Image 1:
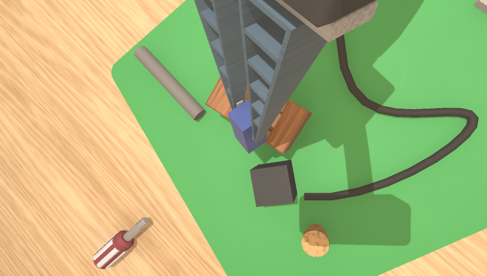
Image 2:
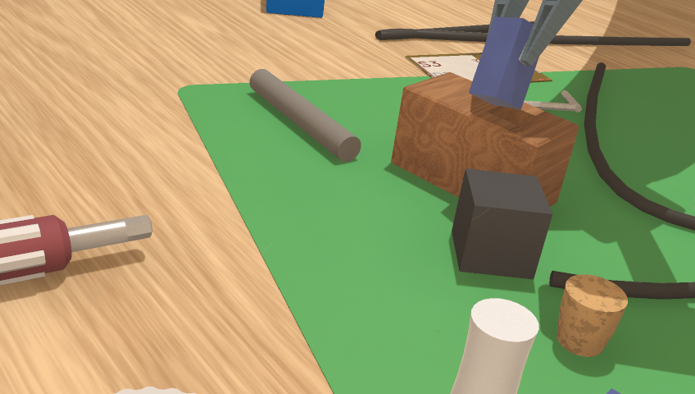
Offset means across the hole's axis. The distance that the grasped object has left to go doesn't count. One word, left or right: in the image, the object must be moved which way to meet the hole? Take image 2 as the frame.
right

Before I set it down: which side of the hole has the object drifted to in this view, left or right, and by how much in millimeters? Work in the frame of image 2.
Left, 8.9 millimeters

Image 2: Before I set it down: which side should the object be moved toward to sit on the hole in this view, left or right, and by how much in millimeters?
Right, 8.9 millimeters

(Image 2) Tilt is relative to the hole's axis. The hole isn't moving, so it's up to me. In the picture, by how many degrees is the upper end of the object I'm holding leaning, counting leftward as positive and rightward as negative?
-5°

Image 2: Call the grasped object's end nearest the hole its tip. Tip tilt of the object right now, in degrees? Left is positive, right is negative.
+5°

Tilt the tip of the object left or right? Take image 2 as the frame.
Right

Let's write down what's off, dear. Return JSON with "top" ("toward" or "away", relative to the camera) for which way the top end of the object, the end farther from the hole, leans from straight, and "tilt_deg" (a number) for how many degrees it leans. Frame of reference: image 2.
{"top": "away", "tilt_deg": 30}

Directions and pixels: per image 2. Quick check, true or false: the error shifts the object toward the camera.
True
